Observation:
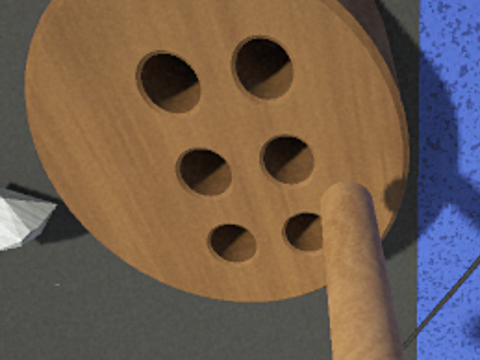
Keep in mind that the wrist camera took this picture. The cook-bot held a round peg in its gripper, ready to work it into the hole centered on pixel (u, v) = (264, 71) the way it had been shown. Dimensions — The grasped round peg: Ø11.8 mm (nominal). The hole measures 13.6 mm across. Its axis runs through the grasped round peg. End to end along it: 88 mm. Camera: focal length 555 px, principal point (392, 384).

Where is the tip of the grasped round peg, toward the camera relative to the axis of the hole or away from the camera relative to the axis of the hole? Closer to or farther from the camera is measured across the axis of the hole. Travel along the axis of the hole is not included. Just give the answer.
Away
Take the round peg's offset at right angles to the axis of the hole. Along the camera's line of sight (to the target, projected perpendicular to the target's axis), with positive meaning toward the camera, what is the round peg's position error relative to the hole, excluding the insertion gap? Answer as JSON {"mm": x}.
{"mm": -13.0}
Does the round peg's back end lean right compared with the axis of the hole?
Yes
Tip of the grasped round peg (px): (347, 206)
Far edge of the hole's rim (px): (264, 101)
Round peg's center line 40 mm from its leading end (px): (364, 329)
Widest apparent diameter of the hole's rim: 65 px
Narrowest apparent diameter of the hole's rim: 55 px
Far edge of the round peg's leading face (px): (344, 229)
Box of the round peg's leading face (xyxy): [320, 181, 373, 229]
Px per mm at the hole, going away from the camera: 4.5
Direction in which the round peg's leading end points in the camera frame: [-0.13, -0.75, 0.65]
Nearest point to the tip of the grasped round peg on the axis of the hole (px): (252, 136)
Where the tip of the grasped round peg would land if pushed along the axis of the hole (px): (343, 136)
